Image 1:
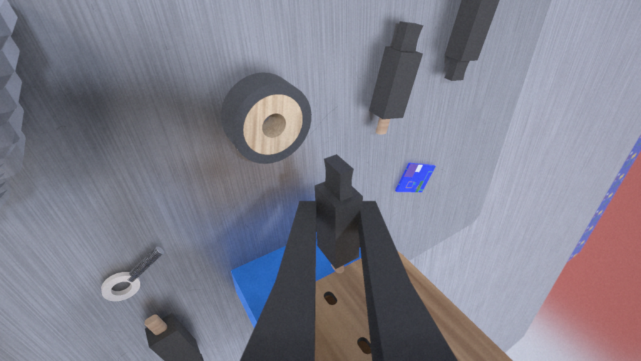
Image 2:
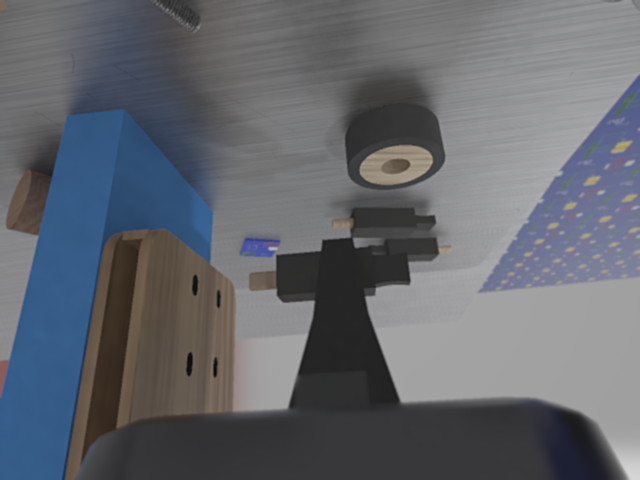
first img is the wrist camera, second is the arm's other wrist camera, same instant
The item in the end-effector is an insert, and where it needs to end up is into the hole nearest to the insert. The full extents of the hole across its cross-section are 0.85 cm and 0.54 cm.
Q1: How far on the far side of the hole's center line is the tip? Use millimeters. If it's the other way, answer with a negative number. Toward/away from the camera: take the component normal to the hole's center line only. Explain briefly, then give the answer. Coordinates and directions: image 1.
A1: Image 1: tip at x=337, y=267, hole at x=330, y=298
Image 2: tip at x=250, y=281, hole at x=195, y=285
Let g be the gap along the axis, d the offset away from image 1's camera, and s the offset to the right in image 1
s ≈ 3.2 mm
In image 1 it looks 14.1 mm out along the axis: 0.56 g + 0.83 d - 0.01 s = 14.1
In image 2 it looks 20.6 mm out along the axis: 0.92 g + 0.3 d + 0.25 s = 20.6
Solving: g = 20.5 mm, d = 3.2 mm
So: 3.2
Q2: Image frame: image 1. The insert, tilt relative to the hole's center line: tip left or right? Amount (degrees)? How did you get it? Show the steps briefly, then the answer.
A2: Tip at x=337, y=267
50 mm back along its center line: x=338, y=187
If it were straight, that would be at x=340, y=186
The difference has a component of 2.0 px left
At about 2.52 px/mm, that's 2.0 / 2.52 = 0.8 mm
Its tail end leans asin(0.8 / 50) = 1° that way, so its tip points right
So: Right, 1°
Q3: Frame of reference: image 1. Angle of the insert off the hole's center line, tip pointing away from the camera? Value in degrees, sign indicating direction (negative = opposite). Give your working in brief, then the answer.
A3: If it were straight, the insert would be seen about 39° from end-on
It's seen about 38° from end-on
Its tail end leans 39 - 38 = 1° towards the camera, so its tip points away from the camera
So: 1
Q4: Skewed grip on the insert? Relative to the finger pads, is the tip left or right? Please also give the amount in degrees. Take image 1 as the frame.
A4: Right, 1°
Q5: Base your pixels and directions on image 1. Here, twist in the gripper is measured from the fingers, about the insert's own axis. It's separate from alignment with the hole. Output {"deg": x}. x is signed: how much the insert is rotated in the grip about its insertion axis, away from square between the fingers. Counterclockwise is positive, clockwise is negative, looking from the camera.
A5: {"deg": 31}
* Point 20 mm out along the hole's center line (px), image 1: x=330, y=273
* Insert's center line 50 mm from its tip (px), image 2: x=377, y=271
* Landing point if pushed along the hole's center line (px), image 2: x=199, y=285
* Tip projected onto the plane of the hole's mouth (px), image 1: x=336, y=293
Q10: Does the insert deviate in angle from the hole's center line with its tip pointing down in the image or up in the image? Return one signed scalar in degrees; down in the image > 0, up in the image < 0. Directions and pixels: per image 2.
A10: 0
